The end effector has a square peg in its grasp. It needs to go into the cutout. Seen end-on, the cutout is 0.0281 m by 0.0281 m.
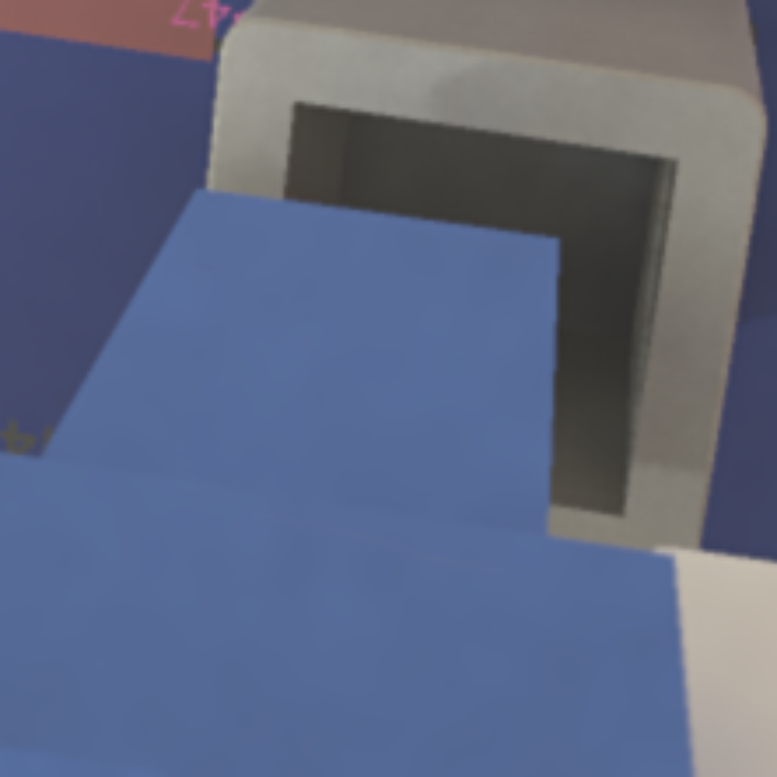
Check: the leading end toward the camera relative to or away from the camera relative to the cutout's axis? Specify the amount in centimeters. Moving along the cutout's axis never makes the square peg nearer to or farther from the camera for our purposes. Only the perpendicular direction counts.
away, 0.42 cm
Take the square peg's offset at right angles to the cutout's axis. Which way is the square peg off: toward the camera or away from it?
Away from the camera, 4.2 mm.
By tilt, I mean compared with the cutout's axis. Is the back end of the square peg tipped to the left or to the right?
right
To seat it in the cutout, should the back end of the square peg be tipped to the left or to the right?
left
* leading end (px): [357, 381]
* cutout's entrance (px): [460, 311]
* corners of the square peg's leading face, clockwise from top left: [197, 188], [558, 238], [513, 571], [165, 517]
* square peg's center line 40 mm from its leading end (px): [269, 713]
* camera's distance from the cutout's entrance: 14.9 cm
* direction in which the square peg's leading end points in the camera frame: [0.10, -0.20, 0.97]
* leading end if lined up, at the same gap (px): [448, 354]
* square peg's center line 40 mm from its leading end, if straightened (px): [238, 704]
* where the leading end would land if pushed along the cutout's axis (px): [373, 337]
